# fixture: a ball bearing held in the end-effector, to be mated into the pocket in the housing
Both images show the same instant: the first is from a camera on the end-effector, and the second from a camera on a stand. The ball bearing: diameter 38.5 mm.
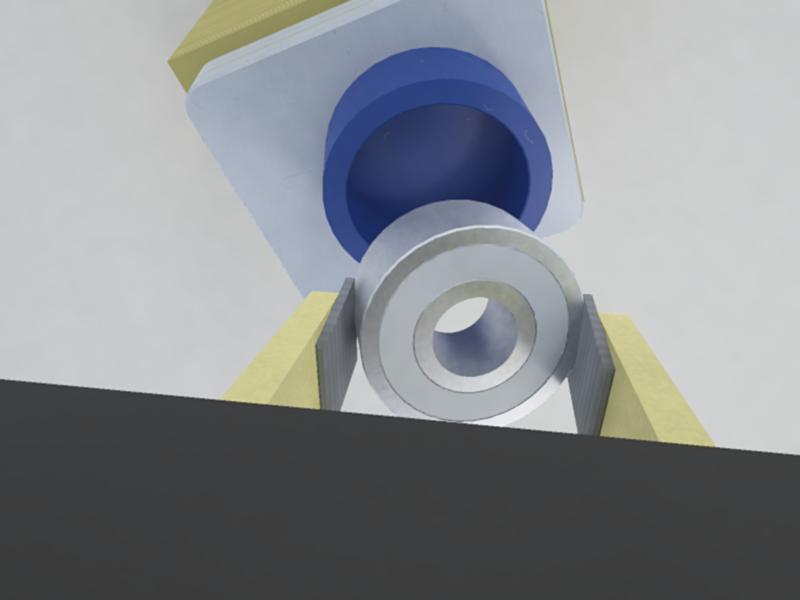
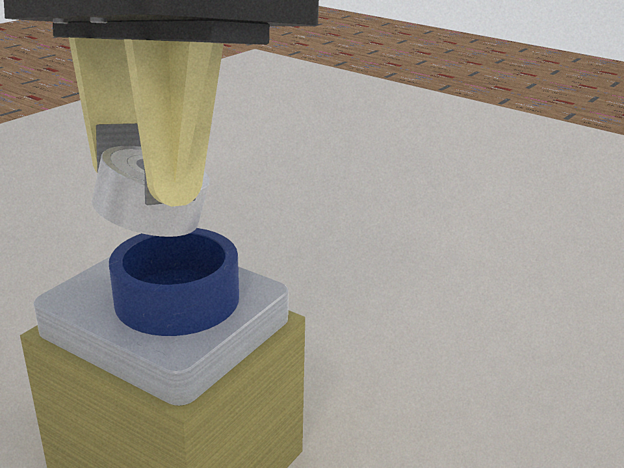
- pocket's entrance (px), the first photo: (438, 195)
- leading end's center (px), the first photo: (451, 298)
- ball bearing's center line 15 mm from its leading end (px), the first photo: (471, 332)
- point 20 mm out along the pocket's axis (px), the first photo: (450, 248)
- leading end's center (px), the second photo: (146, 211)
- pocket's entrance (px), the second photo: (174, 256)
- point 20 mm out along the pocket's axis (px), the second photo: (170, 210)
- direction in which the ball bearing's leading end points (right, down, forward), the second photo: [-0.30, 0.88, 0.37]
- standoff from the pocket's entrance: 22.6 mm
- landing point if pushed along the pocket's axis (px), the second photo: (151, 264)
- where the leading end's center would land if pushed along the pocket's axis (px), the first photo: (438, 234)
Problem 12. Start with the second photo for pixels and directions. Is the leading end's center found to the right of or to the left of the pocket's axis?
left
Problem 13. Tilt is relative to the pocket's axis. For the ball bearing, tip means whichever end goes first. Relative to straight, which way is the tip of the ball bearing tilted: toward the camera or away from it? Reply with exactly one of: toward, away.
toward
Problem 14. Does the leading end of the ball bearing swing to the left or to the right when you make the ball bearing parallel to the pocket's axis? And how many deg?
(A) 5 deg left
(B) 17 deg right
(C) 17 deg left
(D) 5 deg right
B
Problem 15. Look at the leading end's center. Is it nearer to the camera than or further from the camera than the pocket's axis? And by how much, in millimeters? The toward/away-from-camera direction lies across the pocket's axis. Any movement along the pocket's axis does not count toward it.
nearer, 4.4 mm
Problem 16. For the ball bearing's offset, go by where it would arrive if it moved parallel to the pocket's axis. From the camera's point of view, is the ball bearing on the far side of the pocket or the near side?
The near side
